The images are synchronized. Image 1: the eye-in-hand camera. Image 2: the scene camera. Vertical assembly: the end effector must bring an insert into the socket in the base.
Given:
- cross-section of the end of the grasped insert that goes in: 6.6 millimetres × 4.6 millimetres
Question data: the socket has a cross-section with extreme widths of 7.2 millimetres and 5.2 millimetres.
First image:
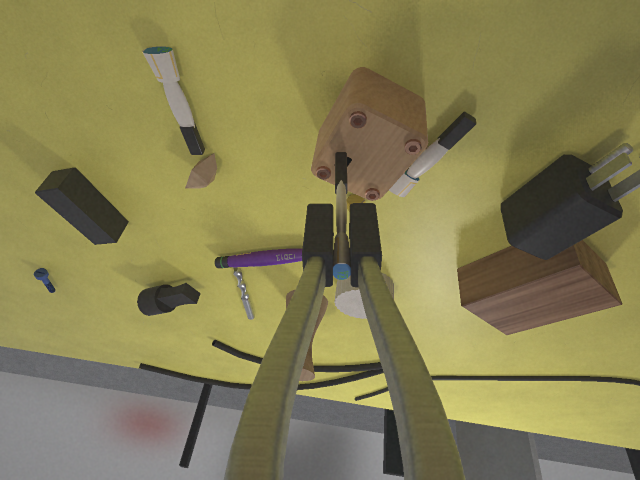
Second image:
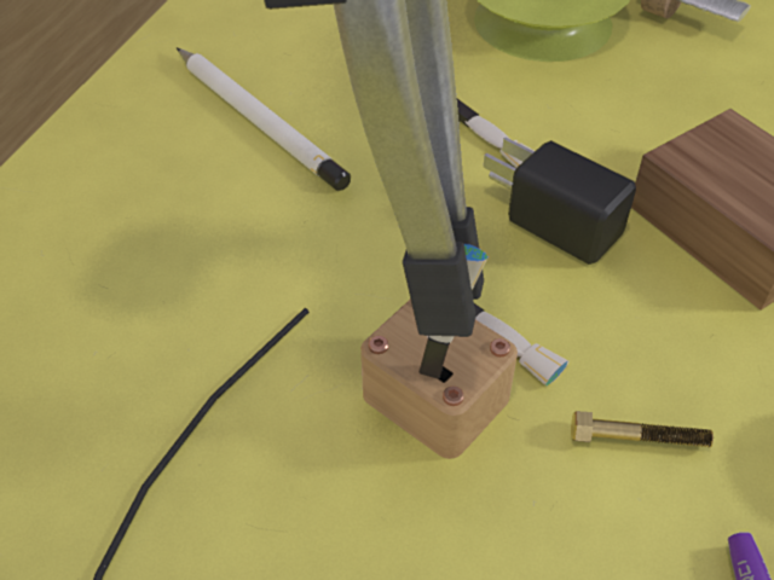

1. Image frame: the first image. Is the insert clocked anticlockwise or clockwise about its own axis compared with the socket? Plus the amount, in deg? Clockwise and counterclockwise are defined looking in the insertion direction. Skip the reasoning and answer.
Anticlockwise, 27°
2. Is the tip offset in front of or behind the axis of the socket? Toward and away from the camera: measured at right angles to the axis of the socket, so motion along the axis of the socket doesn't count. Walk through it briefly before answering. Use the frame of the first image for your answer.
The first image: tip at (341, 157), socket at (343, 162)
The second image: tip at (430, 371), socket at (440, 372)
Let g be the gap along the axis, d the offset away from the first image's camera, and s the offset to the right in the first image
s ≈ -1.1 mm
In the first image it looks -1.8 mm out along the axis: 0.65 g + 0.76 d = -1.8
In the second image it looks -3.2 mm across the axis (right is positive): 0.97 d + 0.24 s = -3.2
Solving: g = 0.8 mm, d = -3.0 mm
=> In front
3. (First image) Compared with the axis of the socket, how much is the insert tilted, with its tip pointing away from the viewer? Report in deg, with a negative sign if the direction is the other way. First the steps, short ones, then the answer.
Tip at (341, 157)
50 mm back along its center line: (341, 269)
If it were straight, that would be at (326, 258)
The difference has a component of 10.4 px away from the viewer
At about 1.74 px/mm, that's 10.4 / 1.74 = 6.0 mm
Its tail end leans asin(6.0 / 50) = 7° that way, so its tip points toward the viewer
=> -7
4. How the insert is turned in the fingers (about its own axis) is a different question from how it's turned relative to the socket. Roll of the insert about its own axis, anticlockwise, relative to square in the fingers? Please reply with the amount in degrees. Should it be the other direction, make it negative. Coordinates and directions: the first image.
0
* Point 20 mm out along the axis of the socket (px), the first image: (338, 197)
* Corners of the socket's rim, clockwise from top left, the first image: (341, 153), (352, 159), (344, 170), (333, 165)
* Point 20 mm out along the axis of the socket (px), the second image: (443, 332)
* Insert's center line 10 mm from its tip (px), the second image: (436, 350)
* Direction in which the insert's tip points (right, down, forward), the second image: [-0.14, 0.69, 0.71]
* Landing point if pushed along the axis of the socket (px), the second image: (429, 372)
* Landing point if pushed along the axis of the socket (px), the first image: (341, 156)
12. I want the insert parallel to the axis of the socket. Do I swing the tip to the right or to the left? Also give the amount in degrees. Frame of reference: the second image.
Right, 8°
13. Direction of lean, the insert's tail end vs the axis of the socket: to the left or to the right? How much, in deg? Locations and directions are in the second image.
Right, 8°
